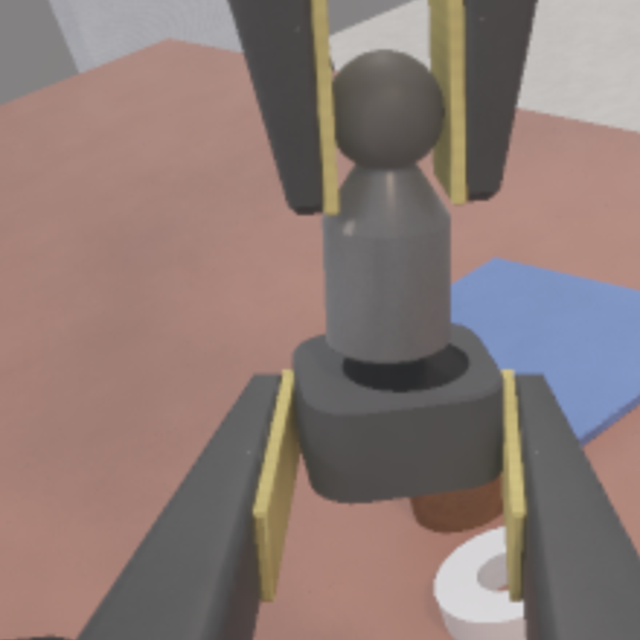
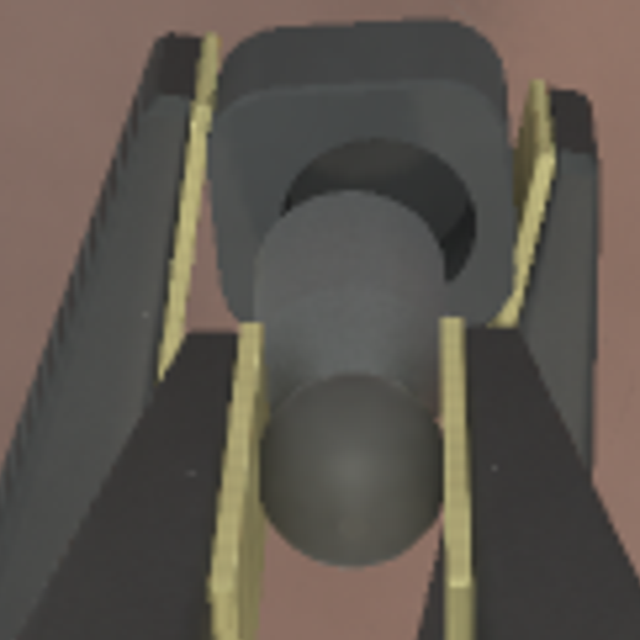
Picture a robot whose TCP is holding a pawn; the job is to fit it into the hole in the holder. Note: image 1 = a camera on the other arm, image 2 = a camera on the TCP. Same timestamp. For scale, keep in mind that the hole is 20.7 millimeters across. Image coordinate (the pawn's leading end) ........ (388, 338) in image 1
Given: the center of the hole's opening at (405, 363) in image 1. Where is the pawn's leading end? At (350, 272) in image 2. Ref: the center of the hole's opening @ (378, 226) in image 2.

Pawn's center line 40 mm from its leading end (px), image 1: (384, 85)
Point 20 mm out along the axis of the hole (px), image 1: (401, 246)
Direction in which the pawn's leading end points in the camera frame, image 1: [-0.01, 0.91, 0.41]
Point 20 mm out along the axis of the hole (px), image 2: (375, 324)
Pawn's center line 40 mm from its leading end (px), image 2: (352, 494)
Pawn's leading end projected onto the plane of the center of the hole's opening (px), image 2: (351, 246)
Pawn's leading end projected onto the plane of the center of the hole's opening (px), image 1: (390, 371)
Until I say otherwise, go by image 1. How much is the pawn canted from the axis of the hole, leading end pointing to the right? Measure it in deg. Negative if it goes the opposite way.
-2
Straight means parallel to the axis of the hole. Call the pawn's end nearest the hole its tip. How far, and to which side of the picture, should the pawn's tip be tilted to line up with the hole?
2° to the right
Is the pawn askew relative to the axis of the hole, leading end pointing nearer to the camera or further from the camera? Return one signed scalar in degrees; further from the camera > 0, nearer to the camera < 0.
0
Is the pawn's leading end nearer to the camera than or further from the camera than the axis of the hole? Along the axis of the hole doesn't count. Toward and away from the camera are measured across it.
Nearer
